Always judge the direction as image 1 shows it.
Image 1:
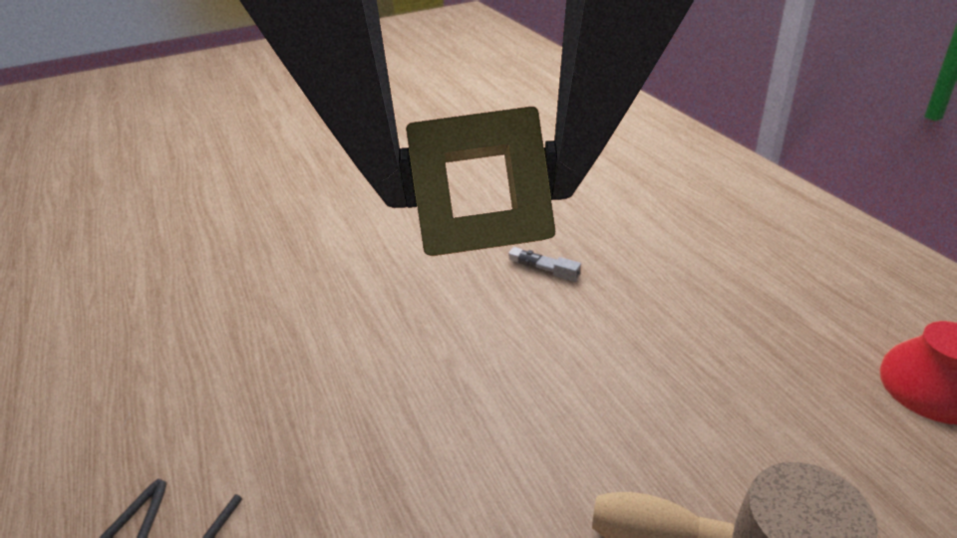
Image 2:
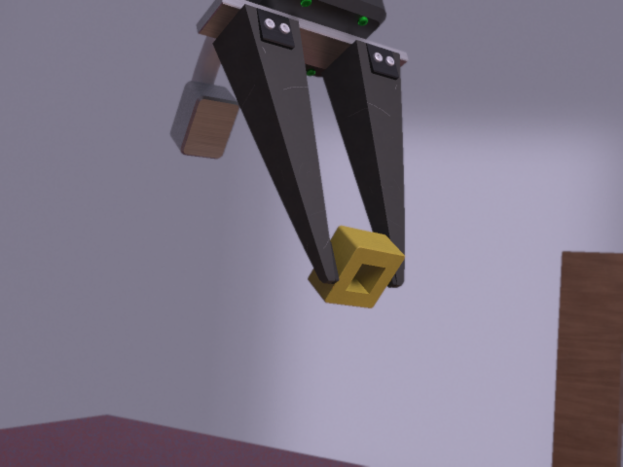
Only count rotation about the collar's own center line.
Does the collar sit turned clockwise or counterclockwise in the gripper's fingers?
Counterclockwise
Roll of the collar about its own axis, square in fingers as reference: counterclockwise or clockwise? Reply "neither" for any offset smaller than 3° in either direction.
Counterclockwise
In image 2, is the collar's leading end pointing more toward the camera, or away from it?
Toward
